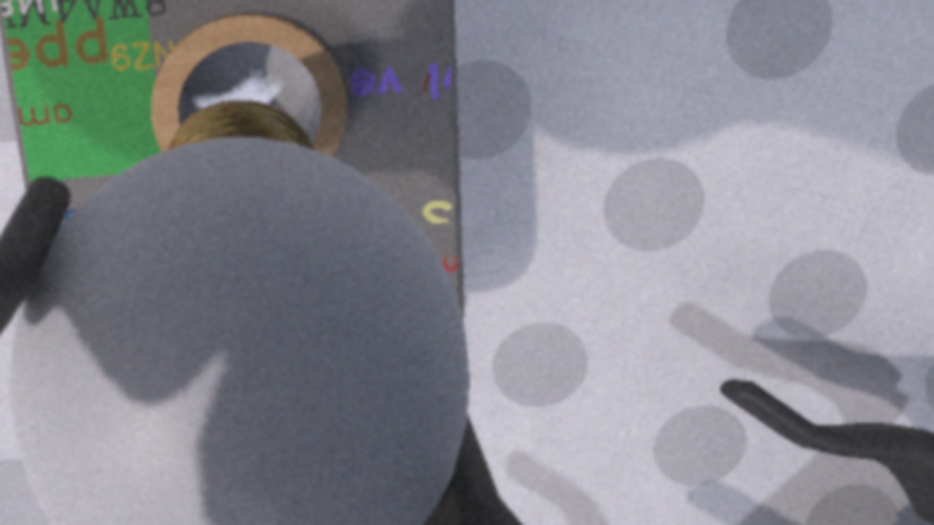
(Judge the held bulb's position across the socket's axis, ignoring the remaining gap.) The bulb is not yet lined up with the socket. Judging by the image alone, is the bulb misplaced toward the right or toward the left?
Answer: Toward the left
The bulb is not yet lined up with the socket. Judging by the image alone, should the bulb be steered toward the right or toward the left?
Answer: Toward the right
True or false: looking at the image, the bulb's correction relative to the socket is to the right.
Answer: True
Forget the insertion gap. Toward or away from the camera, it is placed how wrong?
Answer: Too far away from the camera
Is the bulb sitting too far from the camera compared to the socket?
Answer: Yes
